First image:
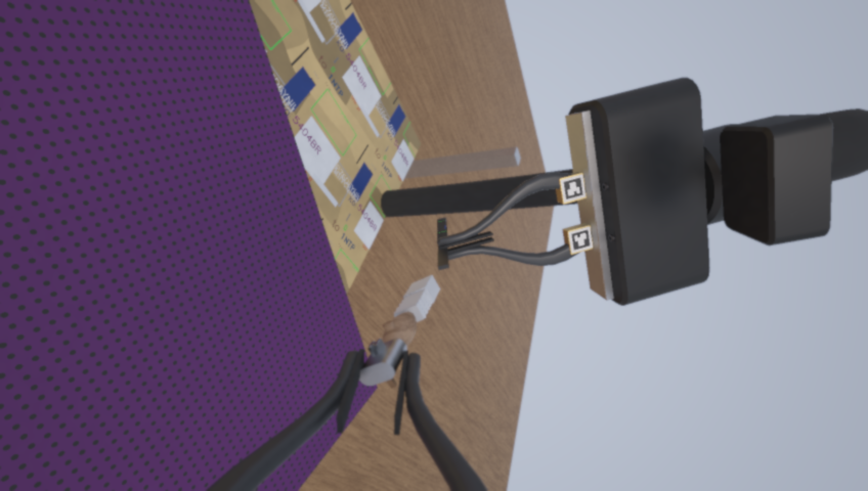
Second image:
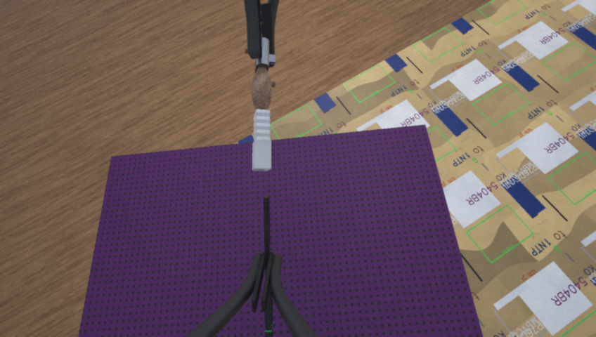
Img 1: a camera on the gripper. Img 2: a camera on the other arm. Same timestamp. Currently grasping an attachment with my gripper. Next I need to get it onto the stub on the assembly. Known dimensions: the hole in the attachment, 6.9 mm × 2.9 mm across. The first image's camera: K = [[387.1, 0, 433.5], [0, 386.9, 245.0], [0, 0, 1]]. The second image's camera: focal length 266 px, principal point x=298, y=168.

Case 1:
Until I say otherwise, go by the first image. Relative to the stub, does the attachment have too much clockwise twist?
No.
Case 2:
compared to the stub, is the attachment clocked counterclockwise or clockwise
counterclockwise
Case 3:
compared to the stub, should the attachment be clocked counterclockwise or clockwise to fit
clockwise
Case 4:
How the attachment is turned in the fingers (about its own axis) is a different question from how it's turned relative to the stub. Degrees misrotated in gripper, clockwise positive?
-31°
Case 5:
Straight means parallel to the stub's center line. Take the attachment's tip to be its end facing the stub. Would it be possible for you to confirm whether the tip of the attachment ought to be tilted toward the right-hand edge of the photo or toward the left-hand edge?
It ought to be tilted toward the left-hand edge.
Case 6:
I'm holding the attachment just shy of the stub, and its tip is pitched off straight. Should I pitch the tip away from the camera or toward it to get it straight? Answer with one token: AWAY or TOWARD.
AWAY
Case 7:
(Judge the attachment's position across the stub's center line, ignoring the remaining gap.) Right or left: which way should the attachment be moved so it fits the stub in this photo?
right
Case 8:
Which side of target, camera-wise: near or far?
Far.
